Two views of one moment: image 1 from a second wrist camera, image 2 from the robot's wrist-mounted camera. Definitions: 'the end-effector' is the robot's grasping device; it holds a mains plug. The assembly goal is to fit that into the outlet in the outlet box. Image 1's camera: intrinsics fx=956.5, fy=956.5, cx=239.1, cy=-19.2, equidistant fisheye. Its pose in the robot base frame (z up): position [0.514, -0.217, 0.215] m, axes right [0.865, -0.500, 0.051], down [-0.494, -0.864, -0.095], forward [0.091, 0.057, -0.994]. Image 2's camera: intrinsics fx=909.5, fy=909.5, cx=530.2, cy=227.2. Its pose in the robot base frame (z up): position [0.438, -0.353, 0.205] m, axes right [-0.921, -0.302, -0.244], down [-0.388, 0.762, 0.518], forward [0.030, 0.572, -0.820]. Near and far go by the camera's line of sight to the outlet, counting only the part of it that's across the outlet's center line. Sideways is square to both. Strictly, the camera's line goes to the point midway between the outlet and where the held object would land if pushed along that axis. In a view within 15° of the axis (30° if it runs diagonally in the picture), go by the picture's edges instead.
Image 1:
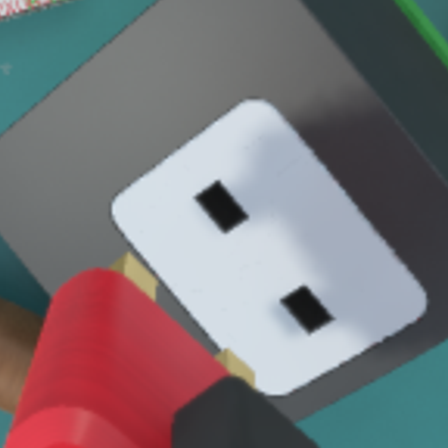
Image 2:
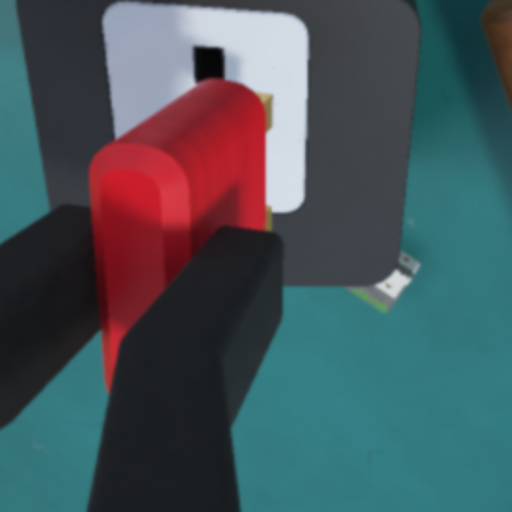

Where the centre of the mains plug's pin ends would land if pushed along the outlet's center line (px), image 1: (211, 280)
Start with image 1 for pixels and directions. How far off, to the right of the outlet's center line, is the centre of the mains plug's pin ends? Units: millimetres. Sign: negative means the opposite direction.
-5.5
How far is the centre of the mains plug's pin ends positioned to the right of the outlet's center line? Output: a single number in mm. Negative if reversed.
-5.5
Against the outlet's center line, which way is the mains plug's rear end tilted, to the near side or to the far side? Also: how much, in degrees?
Near side, 11°
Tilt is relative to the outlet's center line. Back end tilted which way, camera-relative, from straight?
Toward the camera.
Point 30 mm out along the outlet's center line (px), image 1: (205, 356)
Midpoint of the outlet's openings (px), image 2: (211, 117)
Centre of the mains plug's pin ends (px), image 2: (262, 164)
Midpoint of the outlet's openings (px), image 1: (264, 259)
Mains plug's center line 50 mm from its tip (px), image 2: (147, 288)
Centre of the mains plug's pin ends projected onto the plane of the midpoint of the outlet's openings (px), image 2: (266, 128)
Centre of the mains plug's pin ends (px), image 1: (183, 320)
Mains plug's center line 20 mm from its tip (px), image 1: (179, 390)
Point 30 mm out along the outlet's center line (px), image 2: (194, 203)
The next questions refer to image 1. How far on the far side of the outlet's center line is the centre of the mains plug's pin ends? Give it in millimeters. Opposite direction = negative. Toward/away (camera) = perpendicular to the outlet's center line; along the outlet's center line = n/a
8.9
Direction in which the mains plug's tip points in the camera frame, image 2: [0.05, -0.40, 0.91]
